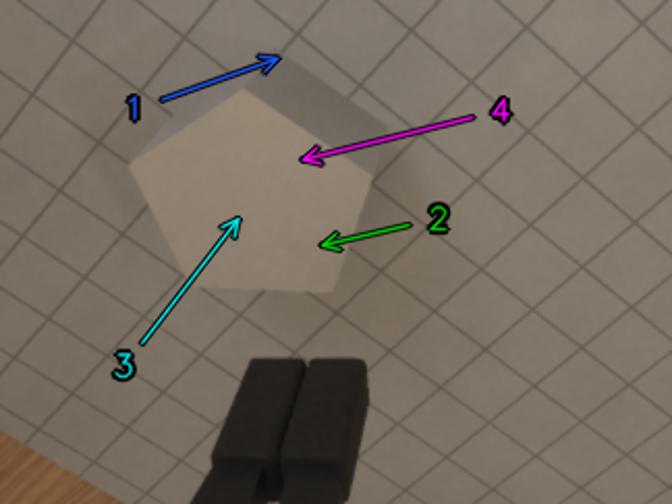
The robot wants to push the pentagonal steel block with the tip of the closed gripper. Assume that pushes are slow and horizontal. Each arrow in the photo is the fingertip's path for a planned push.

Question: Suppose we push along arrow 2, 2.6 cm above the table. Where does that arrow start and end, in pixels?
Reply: From (409, 225) to (322, 245)

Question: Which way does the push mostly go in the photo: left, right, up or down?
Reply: left

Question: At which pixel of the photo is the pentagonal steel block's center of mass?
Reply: (268, 177)

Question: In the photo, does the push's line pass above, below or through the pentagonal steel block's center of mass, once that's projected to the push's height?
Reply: Below it

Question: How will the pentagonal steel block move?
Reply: It slides, and turns clockwise by about 20° (seen from above).
